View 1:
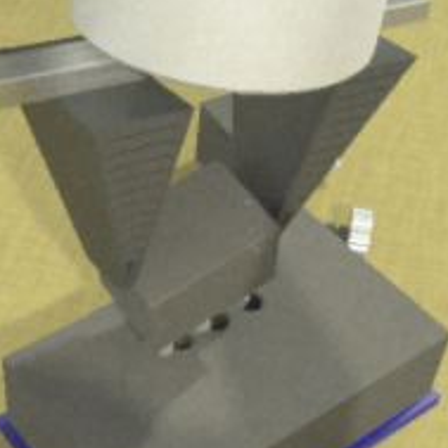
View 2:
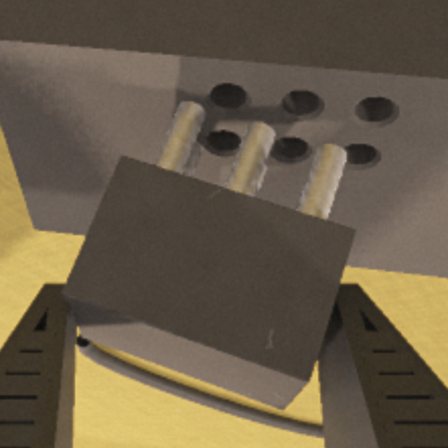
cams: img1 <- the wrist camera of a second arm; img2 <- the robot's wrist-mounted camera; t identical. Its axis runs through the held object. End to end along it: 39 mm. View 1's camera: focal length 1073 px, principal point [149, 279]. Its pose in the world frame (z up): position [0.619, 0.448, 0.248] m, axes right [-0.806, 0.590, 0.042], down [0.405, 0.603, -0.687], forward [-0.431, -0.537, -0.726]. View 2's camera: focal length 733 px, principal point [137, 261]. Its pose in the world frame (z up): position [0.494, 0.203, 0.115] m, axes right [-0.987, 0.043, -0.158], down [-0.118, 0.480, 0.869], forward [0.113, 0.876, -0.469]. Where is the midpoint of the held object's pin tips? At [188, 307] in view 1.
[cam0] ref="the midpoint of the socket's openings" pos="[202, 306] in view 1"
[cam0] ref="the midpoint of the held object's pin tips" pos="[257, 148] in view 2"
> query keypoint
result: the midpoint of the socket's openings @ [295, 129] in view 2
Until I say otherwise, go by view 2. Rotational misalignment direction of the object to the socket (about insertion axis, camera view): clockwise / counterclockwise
clockwise
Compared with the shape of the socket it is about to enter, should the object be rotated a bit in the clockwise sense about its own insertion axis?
No
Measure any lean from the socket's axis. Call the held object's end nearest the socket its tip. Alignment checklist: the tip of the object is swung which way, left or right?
right
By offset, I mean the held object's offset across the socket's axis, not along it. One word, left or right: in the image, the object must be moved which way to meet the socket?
right
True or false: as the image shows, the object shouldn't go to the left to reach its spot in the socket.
True
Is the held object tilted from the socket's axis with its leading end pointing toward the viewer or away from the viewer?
toward
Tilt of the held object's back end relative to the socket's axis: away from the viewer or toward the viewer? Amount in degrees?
away, 7 deg
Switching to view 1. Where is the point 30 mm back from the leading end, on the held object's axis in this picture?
[186, 249]
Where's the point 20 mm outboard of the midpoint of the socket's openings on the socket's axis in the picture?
[208, 254]
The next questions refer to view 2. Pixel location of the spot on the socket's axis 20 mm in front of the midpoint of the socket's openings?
[288, 227]
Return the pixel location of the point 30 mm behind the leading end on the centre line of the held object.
[199, 305]
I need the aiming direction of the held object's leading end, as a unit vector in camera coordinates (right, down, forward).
[0.36, -0.88, 0.31]
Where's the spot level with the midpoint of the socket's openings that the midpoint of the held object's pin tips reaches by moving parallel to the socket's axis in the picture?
[259, 129]
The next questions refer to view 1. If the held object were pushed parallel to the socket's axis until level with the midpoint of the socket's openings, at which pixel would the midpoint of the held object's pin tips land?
[187, 318]
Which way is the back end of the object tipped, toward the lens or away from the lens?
Toward the lens
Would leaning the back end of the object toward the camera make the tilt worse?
Yes
